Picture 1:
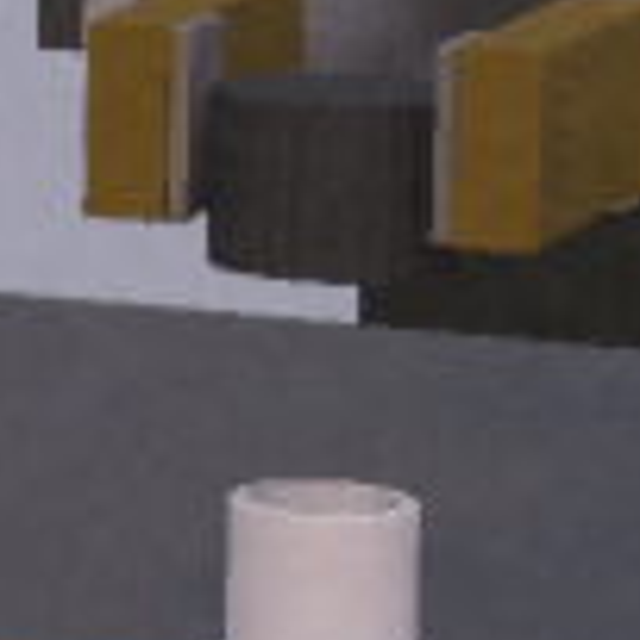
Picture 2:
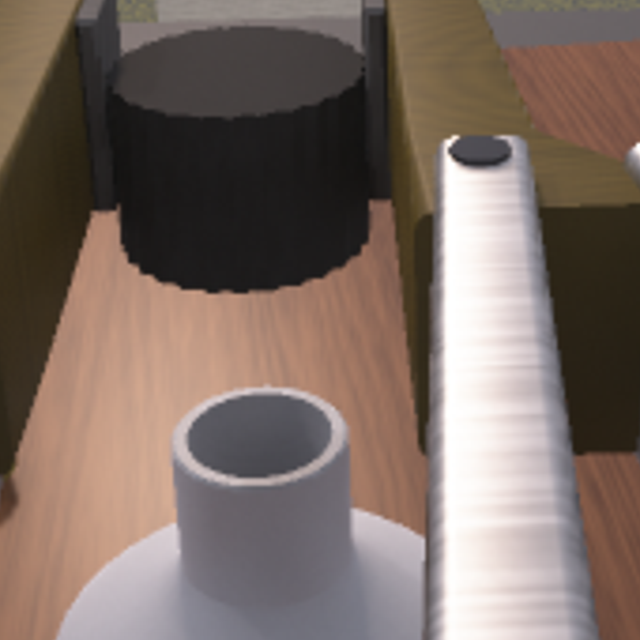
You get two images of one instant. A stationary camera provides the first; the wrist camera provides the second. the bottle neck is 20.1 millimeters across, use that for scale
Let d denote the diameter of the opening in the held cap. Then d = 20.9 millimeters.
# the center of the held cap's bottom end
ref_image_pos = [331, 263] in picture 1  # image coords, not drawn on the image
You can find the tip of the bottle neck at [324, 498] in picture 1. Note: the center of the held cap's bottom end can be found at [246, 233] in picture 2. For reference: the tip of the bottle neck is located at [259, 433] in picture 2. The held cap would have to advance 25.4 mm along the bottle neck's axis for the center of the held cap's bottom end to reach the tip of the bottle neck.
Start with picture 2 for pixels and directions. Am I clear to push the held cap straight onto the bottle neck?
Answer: Yes. It's lined up and straight, so guide it straight on.
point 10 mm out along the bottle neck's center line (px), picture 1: [327, 405]
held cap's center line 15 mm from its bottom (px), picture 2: [238, 102]
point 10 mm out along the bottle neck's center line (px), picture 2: [254, 357]
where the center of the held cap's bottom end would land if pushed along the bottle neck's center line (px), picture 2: [258, 433]
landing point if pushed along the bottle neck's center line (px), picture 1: [325, 498]
